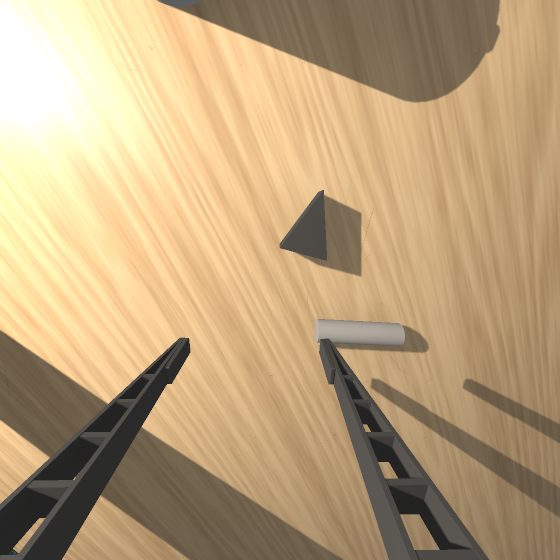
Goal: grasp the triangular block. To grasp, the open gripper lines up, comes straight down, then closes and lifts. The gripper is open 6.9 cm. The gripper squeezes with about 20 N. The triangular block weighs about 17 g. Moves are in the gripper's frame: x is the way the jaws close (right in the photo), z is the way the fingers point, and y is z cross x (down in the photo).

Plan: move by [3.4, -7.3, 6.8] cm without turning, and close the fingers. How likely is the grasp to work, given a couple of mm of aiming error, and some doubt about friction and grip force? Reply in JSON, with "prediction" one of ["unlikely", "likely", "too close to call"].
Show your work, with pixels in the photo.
Open fingertips: [261, 203] and [356, 205]
Their height above the table: 1.7 cm
Way in: clear.
The fingers overlap it by 0.5 cm from their tips.
Width at the pads: 1.1 cm
Once gripped, the pads press on it about 20° from head-on.
Weight: about 17 g
Center of mass: [308, 232], 2.1 cm horizontally from the middle of where it's gripped
The pads can hold that.
Answer: {"prediction": "likely"}

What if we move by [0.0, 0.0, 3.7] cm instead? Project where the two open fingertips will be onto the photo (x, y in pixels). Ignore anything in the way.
[209, 314] and [310, 315]

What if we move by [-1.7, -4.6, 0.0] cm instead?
[145, 259] and [291, 261]

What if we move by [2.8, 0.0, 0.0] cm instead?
[242, 345] and [370, 346]

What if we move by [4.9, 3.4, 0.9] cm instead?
[281, 384] and [392, 385]
